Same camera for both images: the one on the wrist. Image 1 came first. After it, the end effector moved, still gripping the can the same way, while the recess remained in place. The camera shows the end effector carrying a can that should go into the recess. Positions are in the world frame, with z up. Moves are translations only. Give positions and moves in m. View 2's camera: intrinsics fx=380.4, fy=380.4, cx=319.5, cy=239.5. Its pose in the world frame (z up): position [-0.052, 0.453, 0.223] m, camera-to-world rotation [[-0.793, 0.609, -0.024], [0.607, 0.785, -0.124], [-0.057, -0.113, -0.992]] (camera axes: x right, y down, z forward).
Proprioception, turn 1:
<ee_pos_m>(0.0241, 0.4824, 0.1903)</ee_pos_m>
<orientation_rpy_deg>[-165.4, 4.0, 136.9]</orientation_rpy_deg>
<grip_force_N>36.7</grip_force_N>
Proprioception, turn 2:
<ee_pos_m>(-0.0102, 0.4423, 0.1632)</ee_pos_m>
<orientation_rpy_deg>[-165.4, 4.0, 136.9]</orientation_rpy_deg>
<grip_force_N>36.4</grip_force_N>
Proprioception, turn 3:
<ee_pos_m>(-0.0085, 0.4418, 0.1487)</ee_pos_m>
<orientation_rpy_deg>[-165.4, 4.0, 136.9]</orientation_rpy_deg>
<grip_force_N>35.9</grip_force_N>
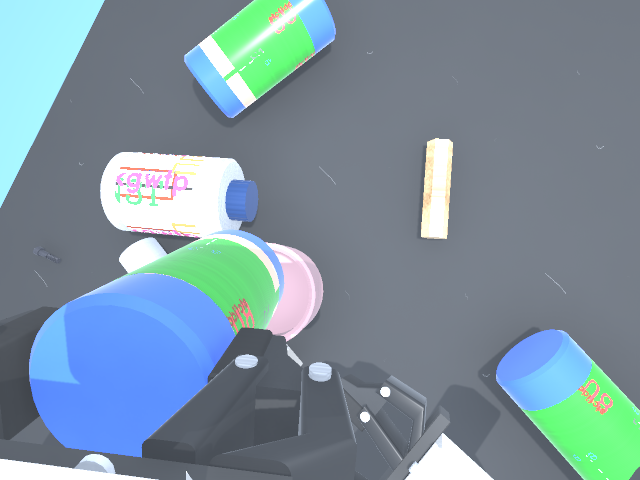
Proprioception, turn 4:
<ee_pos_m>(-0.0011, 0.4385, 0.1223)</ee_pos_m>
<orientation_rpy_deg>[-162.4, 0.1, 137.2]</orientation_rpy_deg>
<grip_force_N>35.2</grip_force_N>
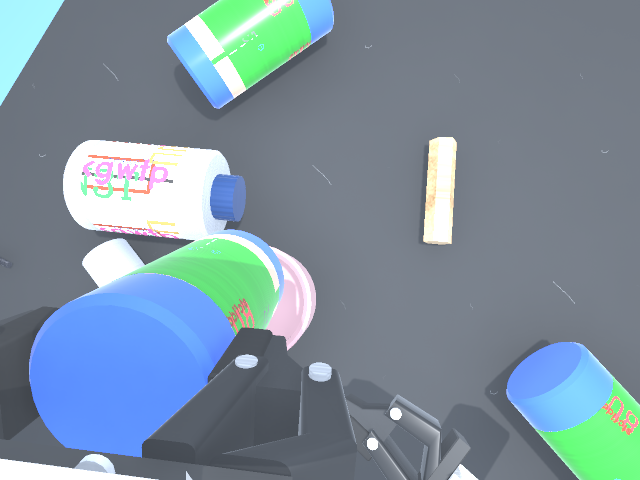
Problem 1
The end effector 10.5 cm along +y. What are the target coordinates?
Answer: (-0.0011, 0.5435, 0.1223)
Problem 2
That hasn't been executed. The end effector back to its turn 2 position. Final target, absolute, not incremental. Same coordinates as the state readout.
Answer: (-0.0102, 0.4423, 0.1632)
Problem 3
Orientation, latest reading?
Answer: [-162.4, 0.1, 137.2]
